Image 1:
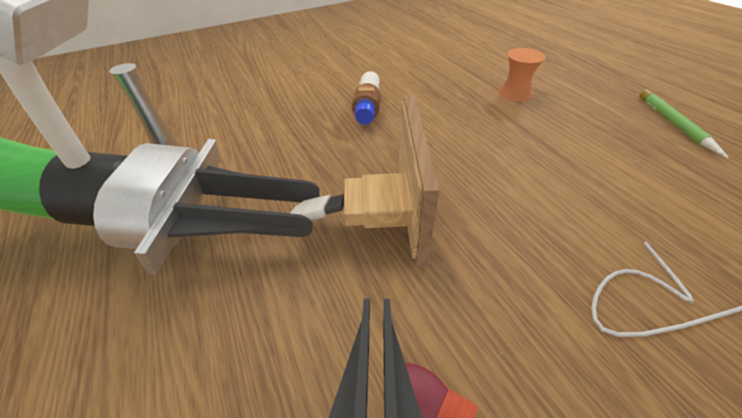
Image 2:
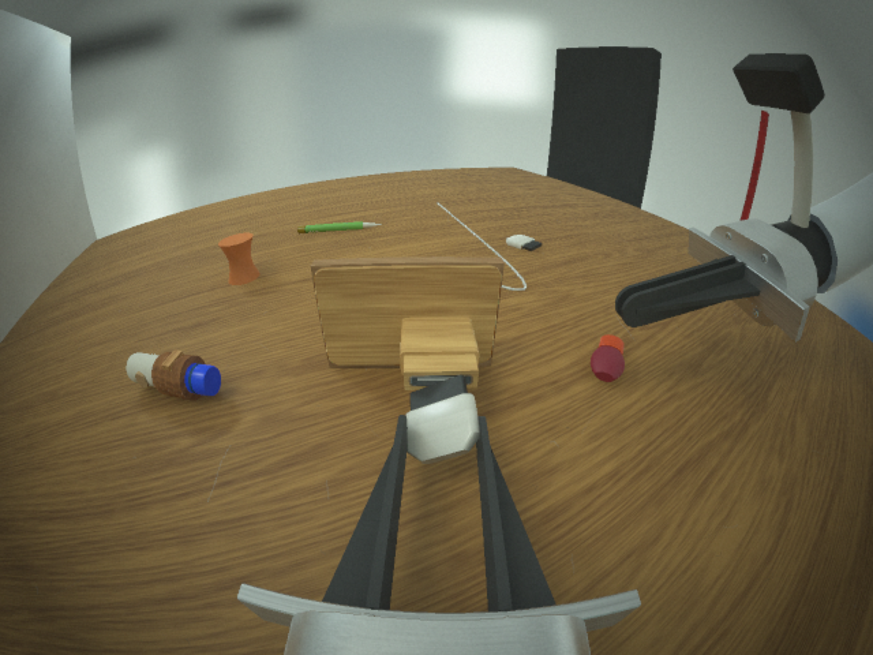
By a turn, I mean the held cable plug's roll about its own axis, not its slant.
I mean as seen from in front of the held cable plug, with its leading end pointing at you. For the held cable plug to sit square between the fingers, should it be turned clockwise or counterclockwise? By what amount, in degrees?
counterclockwise, 26°
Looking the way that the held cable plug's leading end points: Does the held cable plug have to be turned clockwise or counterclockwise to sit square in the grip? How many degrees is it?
clockwise, 26°
